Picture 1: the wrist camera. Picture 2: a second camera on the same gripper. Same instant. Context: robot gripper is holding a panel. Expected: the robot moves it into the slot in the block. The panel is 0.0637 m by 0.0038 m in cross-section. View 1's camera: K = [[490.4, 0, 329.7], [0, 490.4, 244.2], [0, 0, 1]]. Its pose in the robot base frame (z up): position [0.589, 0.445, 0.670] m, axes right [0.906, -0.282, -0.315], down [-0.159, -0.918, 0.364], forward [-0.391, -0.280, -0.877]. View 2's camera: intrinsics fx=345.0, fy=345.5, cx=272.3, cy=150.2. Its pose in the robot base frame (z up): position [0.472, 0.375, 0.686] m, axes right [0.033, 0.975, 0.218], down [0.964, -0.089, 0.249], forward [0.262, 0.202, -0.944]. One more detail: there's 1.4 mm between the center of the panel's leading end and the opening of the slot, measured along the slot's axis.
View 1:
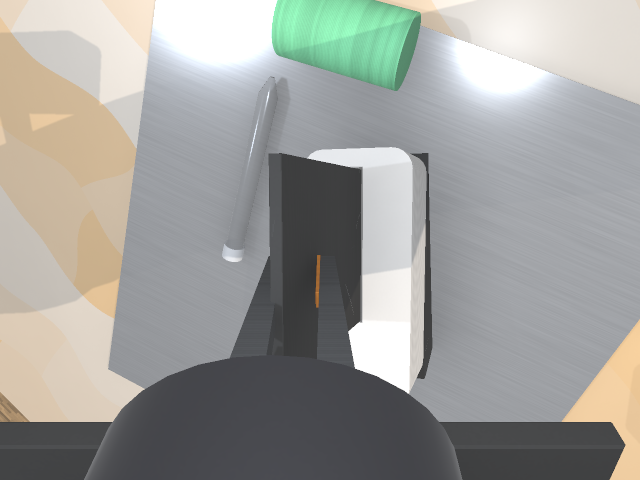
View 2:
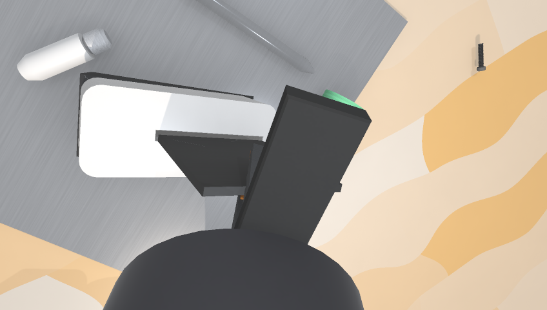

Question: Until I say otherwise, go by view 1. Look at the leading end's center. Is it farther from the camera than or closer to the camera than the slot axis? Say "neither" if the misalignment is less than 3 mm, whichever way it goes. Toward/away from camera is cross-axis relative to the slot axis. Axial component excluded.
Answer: neither
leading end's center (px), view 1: (356, 246)
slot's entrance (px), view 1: (355, 245)
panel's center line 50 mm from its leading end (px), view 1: (314, 260)
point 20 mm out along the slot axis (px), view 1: (340, 250)
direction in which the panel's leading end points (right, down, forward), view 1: [0.33, -0.09, 0.94]
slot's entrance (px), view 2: (213, 138)
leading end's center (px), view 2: (213, 140)
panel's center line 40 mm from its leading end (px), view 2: (241, 160)
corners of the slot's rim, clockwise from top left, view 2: (156, 130), (263, 136), (261, 145), (155, 140)
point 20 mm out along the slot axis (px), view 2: (225, 147)
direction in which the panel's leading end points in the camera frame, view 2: [-0.48, -0.27, 0.84]
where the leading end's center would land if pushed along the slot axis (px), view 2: (213, 140)
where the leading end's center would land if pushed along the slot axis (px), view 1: (357, 245)
